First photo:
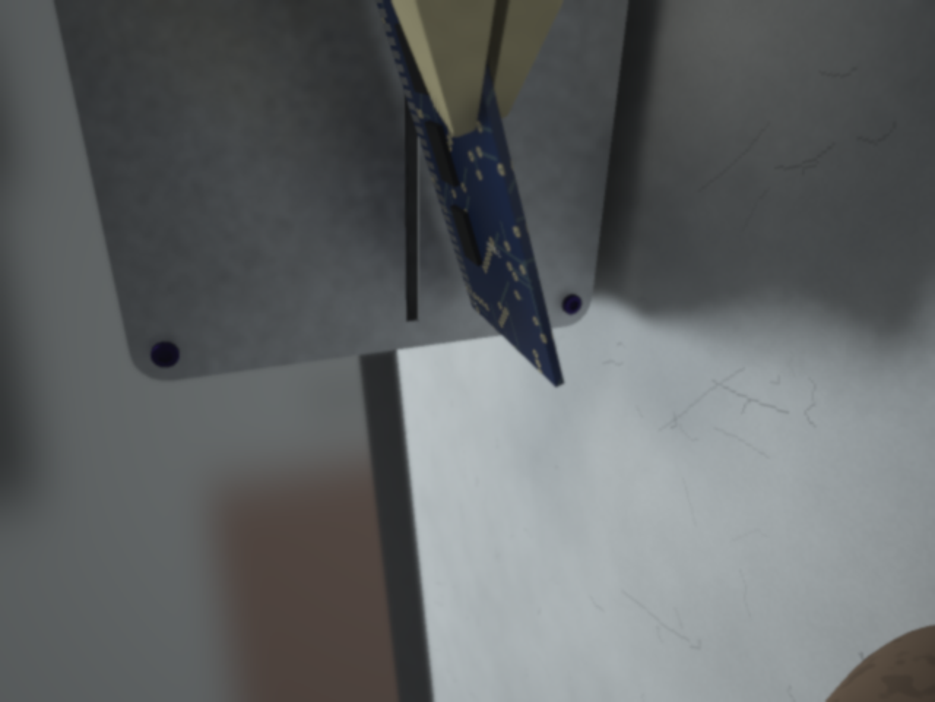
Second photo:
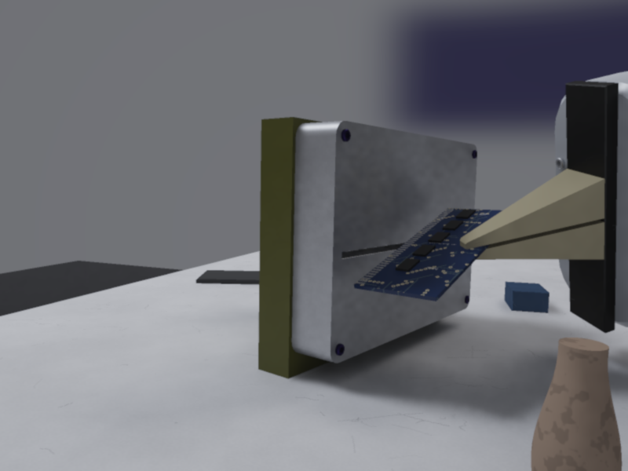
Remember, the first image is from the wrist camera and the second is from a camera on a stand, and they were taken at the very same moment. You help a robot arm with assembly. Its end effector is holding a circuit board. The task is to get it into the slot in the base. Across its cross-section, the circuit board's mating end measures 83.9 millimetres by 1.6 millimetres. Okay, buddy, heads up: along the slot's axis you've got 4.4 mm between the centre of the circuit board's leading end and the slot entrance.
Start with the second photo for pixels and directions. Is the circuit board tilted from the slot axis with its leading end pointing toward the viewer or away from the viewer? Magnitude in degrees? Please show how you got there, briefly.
Leading end at [406, 243]
30 mm back along its center line: [471, 249]
If it were straight, that would be at [472, 249]
The difference has a component of 0.7 px toward the viewer
At about 0.94 px/mm, that's 0.7 / 0.94 = 0.7 mm
Its tail end leans asin(0.7 / 30) = 1° that way, so its leading end points away from the viewer
Final answer: 1 deg away

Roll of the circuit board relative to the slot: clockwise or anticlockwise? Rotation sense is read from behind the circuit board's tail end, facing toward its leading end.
anticlockwise

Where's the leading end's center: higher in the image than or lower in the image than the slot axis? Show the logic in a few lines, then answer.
Leading end at [406, 243], slot at [396, 246]
Gap along the axis ≈ 4.4 mm
Pushed straight in, it lands at [397, 242]
Its miss has a component of 4.5 px toward the top of the picture
Scale that way ≈ 2.24 px/mm
Offset = 4.5 / 2.24 = 2.0 mm
Final answer: higher

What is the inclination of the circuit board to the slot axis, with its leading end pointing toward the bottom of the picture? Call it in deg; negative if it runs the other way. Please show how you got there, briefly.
Leading end at [406, 243]
30 mm back along its center line: [471, 249]
If it were straight, that would be at [472, 249]
The difference has a component of 0.5 px toward the top of the picture
At about 2.46 px/mm, that's 0.5 / 2.46 = 0.2 mm
Its tail end leans asin(0.2 / 30) = 0° that way
Final answer: 0

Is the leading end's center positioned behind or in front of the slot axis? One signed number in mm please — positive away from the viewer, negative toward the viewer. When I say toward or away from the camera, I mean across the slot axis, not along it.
0.3
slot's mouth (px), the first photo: [411, 92]
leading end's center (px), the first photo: [408, 90]
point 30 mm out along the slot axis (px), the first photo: [481, 106]
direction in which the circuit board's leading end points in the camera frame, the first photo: [-0.38, -0.43, 0.82]
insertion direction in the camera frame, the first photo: [-0.39, -0.40, 0.83]
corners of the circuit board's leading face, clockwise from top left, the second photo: [356, 282], [445, 209], [446, 212], [356, 285]
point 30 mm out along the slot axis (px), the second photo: [461, 253]
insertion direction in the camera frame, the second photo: [-0.79, -0.08, 0.61]
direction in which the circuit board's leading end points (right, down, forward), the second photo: [-0.77, -0.07, 0.63]
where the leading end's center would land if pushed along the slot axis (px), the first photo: [400, 89]
